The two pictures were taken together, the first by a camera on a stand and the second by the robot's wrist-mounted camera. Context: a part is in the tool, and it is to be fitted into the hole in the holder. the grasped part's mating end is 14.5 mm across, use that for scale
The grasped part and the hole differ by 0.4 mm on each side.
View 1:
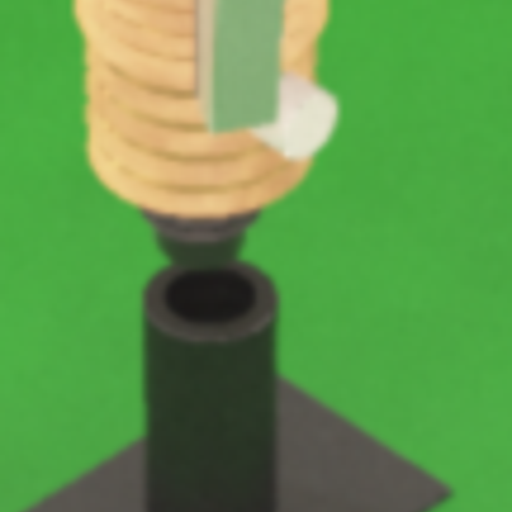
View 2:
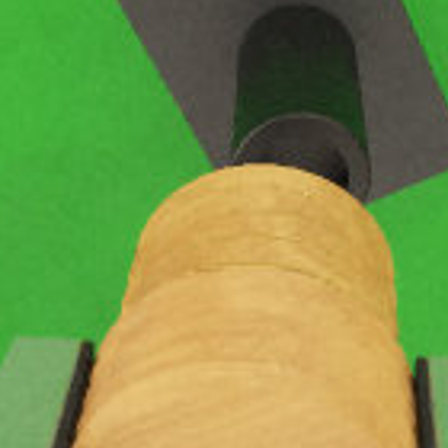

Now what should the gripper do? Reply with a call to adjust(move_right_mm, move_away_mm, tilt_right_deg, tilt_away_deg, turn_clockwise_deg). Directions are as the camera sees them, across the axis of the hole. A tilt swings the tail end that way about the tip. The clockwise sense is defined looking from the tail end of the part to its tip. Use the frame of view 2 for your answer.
adjust(4.7, 3.2, 2, 0, 0)
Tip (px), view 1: (200, 241)
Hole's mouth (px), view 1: (210, 295)
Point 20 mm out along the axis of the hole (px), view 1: (209, 197)
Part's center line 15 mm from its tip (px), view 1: (200, 167)
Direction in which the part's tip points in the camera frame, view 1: [0.02, 0.72, 0.69]
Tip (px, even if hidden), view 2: (270, 210)
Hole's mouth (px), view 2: (301, 179)
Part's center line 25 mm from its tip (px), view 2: (261, 303)
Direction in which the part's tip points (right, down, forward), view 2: [0.02, -0.58, 0.82]
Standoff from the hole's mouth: 15.6 mm
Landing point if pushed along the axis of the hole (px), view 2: (270, 161)
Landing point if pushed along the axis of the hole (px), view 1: (200, 317)
